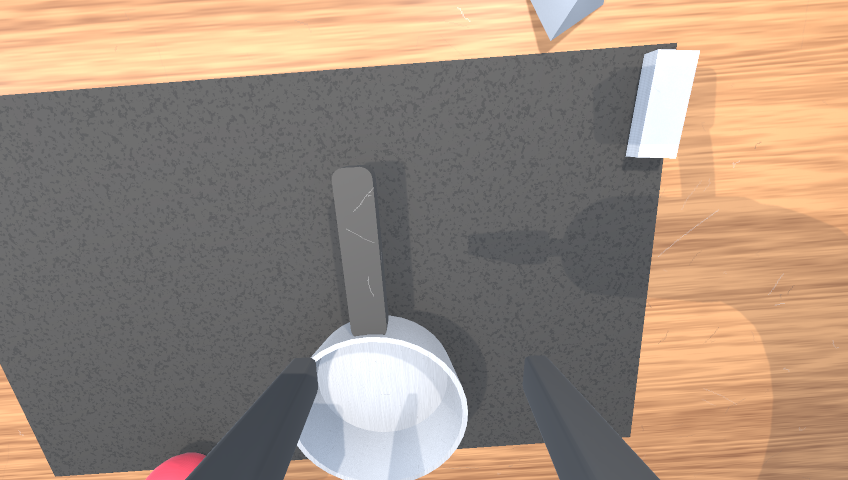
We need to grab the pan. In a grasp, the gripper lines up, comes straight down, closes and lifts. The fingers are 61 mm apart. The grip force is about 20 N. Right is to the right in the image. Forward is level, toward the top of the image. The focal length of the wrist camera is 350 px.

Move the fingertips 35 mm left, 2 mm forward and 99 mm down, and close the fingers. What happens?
The fingers miss it, and close on air.

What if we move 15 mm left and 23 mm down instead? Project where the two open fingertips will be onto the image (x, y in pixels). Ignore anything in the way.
[294, 333] and [464, 331]
